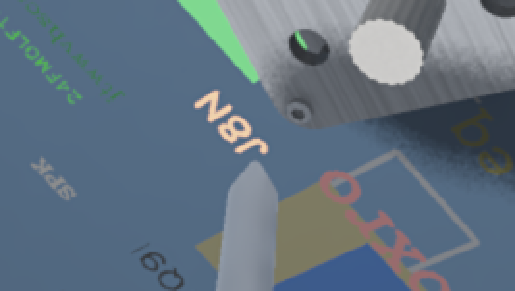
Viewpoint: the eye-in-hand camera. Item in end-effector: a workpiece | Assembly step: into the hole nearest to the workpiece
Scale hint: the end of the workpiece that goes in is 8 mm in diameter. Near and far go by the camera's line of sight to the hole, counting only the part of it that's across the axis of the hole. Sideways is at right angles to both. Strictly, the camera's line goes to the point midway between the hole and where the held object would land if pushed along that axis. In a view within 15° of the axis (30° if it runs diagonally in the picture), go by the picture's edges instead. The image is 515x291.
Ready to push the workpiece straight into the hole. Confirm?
Not yet. Swing the workpiece's rear end 17° left and 8° away from the camera, pivoting on its tip. Shift the workpiece 2 mm left and 2 mm away from the camera. Then slide it straight in.
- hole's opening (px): [309, 47]
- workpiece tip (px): [255, 165]
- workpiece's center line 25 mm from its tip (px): [245, 287]
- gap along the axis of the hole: 35 mm
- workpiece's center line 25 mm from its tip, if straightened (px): [190, 280]
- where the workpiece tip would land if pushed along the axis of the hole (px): [322, 47]
